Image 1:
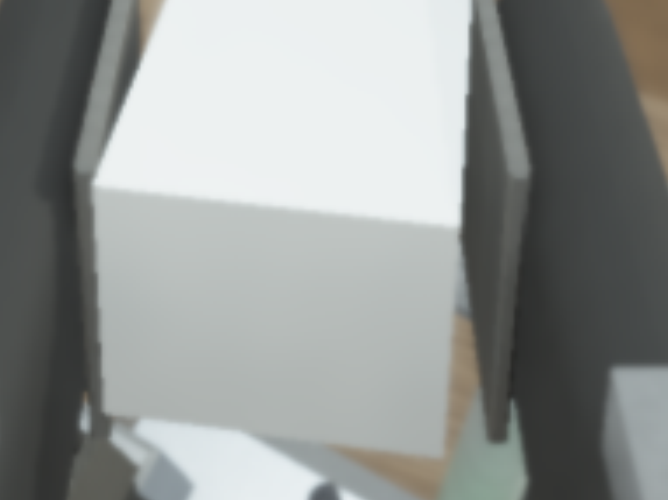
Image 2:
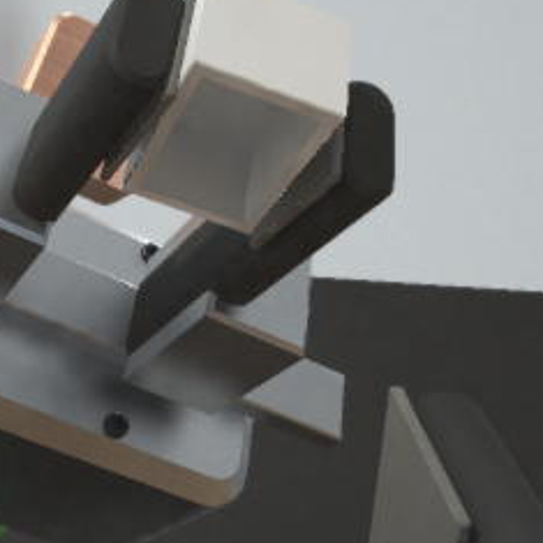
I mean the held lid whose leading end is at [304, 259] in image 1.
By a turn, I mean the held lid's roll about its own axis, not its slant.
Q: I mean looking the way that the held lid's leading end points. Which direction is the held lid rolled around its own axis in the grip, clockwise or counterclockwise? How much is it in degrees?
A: clockwise, 7.6°
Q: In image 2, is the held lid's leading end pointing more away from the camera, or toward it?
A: toward
